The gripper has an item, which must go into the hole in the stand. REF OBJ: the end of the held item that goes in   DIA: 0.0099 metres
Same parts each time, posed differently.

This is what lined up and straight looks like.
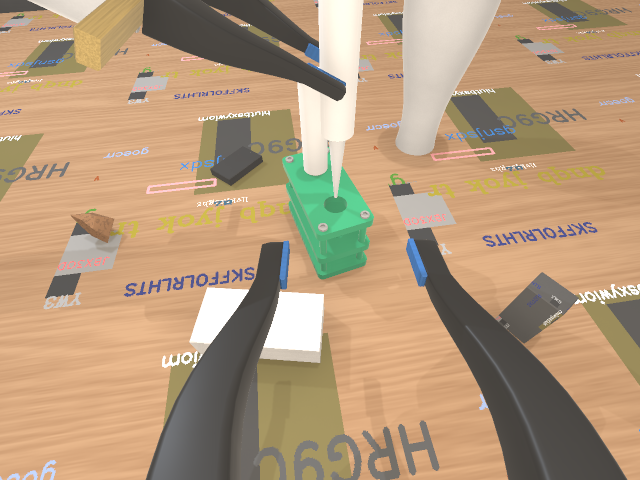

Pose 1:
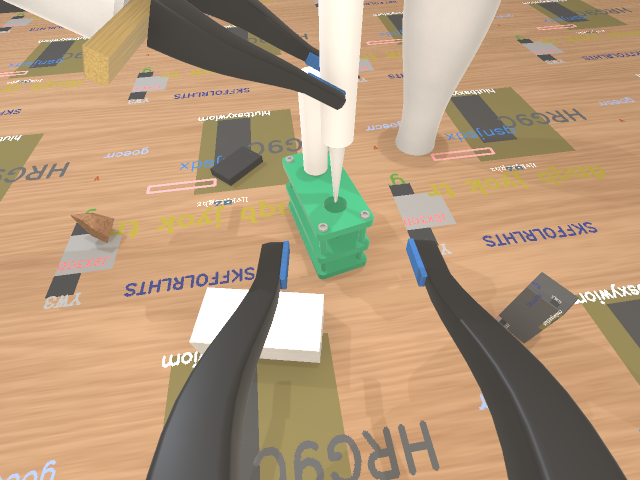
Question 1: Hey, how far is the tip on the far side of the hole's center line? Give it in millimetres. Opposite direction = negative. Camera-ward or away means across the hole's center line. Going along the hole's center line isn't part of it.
-0.1
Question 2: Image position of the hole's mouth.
(335, 204)
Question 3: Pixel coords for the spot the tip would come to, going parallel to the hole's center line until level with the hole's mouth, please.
(335, 204)
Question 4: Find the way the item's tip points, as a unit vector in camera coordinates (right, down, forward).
[0.02, 0.61, 0.80]
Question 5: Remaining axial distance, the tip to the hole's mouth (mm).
3.0 mm

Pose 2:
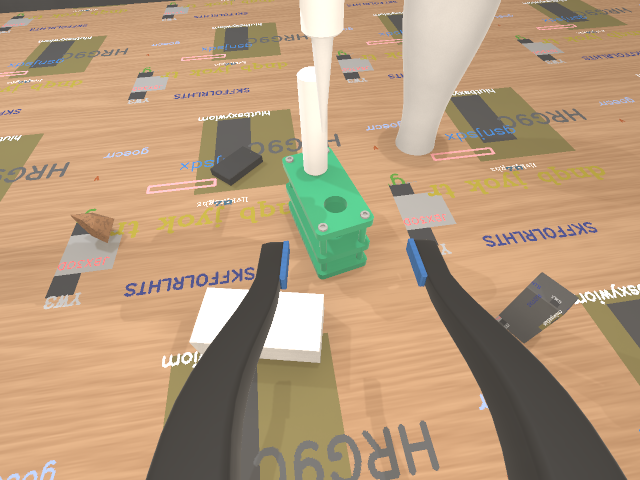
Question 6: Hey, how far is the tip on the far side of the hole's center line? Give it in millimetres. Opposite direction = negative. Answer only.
0.2
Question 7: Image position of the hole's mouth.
(335, 204)
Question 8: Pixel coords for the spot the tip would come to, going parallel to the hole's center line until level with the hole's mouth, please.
(324, 203)
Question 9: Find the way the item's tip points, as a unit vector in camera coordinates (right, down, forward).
[0.02, 0.61, 0.79]
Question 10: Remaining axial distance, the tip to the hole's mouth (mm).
56.0 mm
